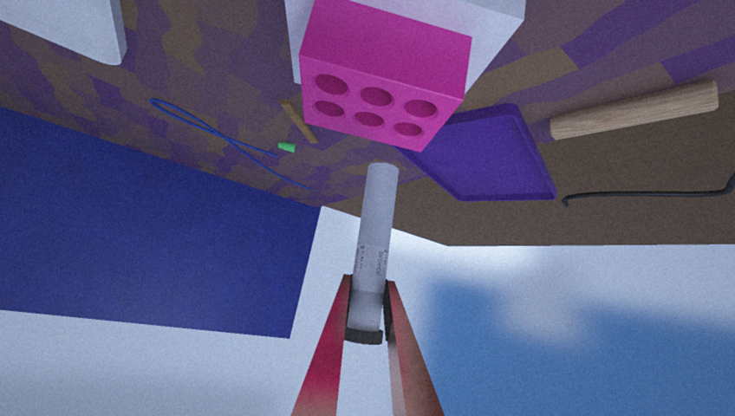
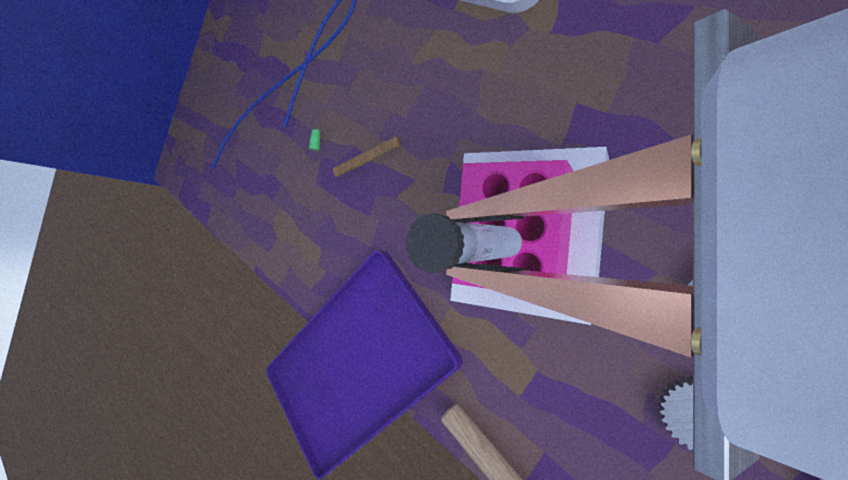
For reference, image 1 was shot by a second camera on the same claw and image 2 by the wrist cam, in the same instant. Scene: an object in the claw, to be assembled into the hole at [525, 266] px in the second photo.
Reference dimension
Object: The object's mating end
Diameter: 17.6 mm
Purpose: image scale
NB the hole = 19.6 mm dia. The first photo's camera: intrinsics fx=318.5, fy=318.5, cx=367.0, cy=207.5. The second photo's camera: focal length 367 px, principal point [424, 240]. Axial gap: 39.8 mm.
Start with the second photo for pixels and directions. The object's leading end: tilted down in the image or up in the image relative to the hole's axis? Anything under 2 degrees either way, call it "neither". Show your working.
Leading end at [507, 242]
50 mm back along its center line: [475, 242]
If it were straight, that would be at [475, 236]
The difference has a component of 6.1 px down in the image
At about 2.12 px/mm, that's 6.1 / 2.12 = 2.9 mm
Its tail end leans asin(2.9 / 50) = 3° that way, so its leading end points up in the image
=> Up

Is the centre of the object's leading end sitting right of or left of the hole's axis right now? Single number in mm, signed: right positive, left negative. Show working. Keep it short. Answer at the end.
Leading end at [507, 242], hole at [525, 266]
Gap along the axis ≈ 39.8 mm
Pushed straight in, it lands at [524, 245]
Its miss has a component of 0.8 px left
Scale that way ≈ 1.48 px/mm
Offset = 0.8 / 1.48 = 0.5 mm
=> -0.5

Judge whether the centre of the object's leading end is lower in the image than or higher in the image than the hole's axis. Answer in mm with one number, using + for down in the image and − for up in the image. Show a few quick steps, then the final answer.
Leading end at [507, 242], hole at [525, 266]
Gap along the axis ≈ 39.8 mm
Pushed straight in, it lands at [524, 245]
Its miss has a component of 21.6 px up in the image
Scale that way ≈ 1.47 px/mm
Offset = 21.6 / 1.47 = 14.7 mm
=> -14.7

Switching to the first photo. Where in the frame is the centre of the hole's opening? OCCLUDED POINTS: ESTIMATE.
[419, 111]

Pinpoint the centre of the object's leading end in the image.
[383, 167]

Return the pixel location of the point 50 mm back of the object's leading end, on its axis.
[372, 253]

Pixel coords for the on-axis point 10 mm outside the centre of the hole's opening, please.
[417, 125]

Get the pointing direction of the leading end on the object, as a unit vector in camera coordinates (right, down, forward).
[0.14, -0.96, 0.24]

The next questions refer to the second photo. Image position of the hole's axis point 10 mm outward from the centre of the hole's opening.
[521, 266]

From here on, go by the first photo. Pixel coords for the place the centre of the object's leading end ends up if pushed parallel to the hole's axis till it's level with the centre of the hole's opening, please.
[395, 106]
